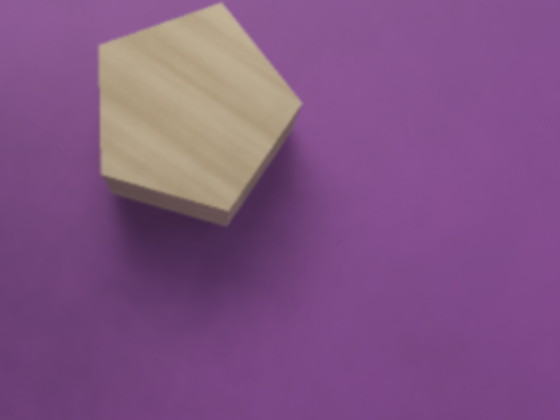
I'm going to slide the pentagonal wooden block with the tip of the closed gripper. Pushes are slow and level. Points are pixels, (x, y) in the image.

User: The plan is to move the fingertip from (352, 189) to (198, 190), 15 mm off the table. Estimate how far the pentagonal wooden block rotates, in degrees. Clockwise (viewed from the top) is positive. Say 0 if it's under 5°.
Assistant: 41
